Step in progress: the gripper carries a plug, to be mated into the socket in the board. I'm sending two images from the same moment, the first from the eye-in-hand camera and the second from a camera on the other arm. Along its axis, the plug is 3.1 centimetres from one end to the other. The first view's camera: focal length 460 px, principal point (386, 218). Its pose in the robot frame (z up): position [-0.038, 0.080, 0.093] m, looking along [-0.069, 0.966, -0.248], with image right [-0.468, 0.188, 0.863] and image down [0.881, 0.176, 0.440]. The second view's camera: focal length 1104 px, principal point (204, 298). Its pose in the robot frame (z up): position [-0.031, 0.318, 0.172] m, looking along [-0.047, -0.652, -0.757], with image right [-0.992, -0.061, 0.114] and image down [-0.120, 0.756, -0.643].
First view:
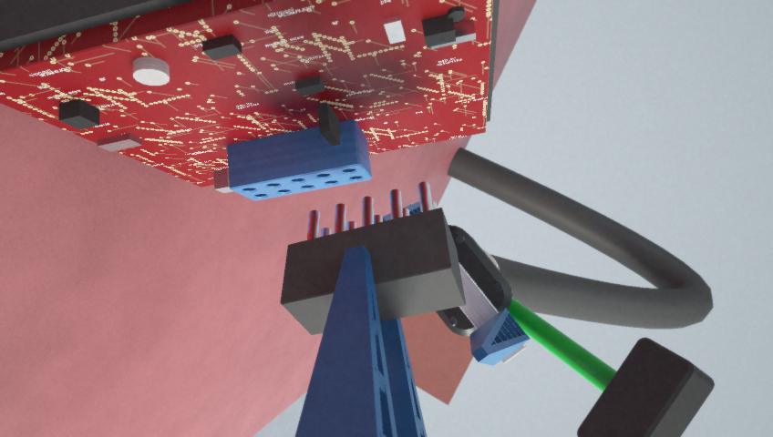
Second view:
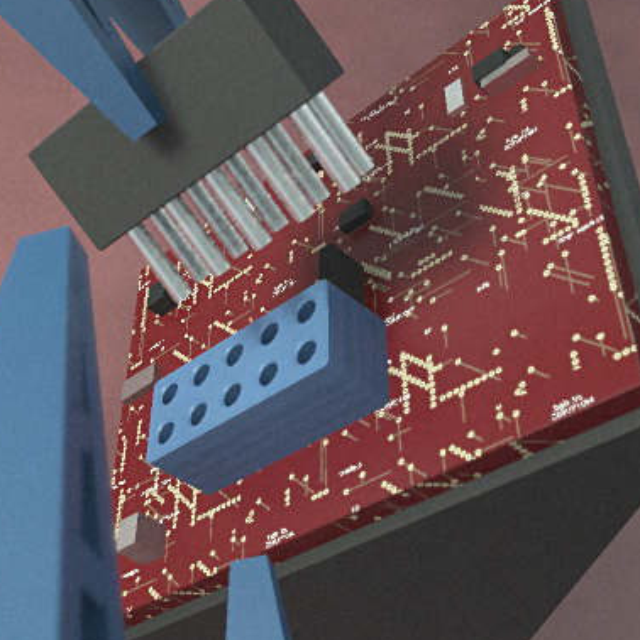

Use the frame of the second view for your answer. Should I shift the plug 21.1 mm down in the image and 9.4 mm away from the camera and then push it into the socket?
Not yet. Tilt the plug's rear end 20 degrees down in the image and 23 degrees toward the camera, pivoting on its leading end. Turn it 5 degrees clockwise, as seen from its rear end. Then make that move, and slide it straight in.
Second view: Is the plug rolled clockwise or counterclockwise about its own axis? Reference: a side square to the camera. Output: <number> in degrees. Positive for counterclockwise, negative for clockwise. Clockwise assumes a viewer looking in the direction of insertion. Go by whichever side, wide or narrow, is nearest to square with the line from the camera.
-26
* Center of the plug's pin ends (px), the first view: (372, 209)
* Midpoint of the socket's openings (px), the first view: (303, 184)
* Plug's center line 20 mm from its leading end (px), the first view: (373, 267)
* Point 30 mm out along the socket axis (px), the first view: (312, 280)
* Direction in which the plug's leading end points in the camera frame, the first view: [-0.04, -0.75, 0.66]
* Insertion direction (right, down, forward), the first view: [-0.13, -0.97, 0.20]
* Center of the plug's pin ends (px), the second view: (272, 236)
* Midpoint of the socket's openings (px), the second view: (231, 373)
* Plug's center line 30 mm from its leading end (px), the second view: (150, 68)
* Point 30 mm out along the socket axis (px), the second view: (84, 283)
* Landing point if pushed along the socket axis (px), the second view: (333, 279)
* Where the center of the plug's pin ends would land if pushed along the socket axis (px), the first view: (366, 165)
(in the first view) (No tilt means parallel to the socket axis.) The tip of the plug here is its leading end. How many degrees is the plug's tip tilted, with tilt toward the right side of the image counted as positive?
7°
